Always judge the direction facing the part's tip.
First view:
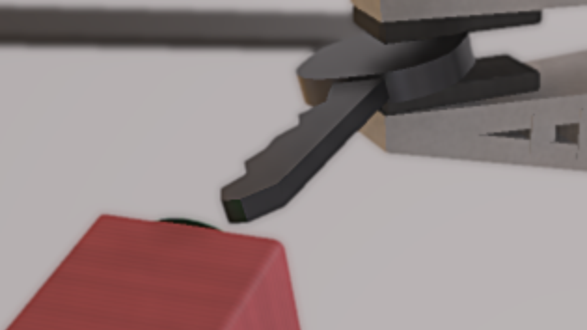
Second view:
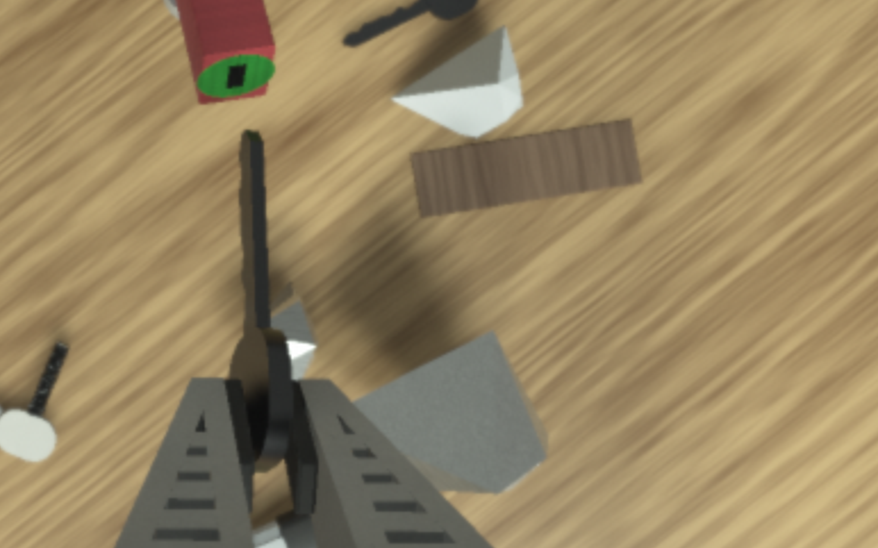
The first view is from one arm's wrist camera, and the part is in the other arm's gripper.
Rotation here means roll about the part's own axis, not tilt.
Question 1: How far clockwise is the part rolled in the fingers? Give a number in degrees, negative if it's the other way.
-13
